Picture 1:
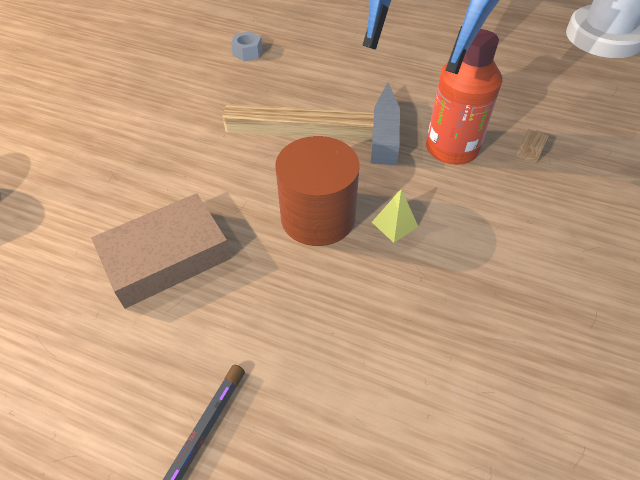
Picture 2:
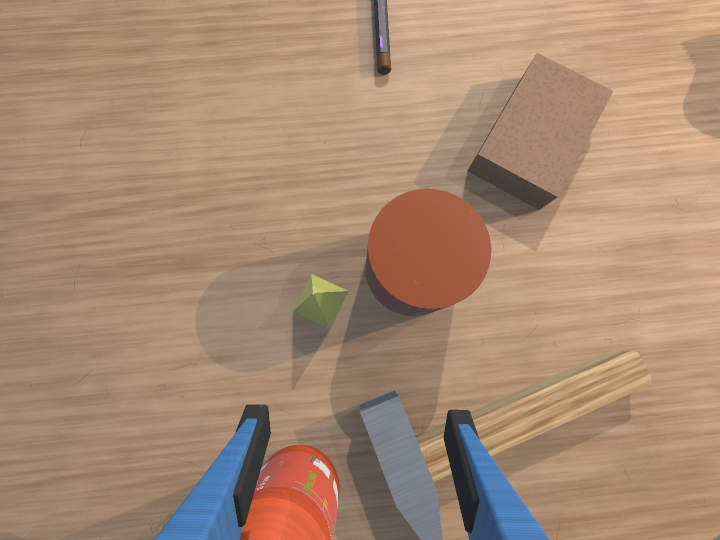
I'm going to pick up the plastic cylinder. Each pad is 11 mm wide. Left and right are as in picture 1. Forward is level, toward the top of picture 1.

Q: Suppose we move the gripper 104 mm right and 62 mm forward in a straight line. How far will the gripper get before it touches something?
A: All the way
